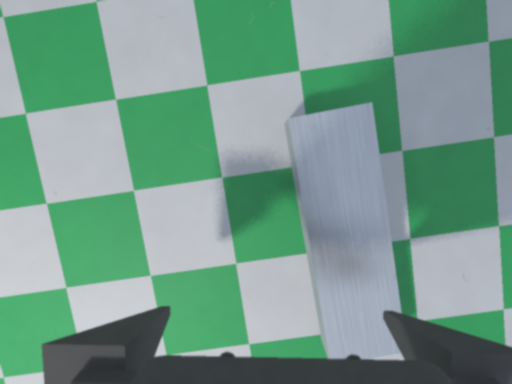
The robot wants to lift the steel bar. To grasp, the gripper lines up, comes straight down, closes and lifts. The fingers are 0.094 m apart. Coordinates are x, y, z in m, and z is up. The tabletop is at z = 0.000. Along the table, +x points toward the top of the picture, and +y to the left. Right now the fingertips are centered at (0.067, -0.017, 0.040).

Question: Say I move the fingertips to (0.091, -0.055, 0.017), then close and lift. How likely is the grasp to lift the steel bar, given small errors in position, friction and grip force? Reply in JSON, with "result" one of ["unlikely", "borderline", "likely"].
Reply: {"result": "likely"}
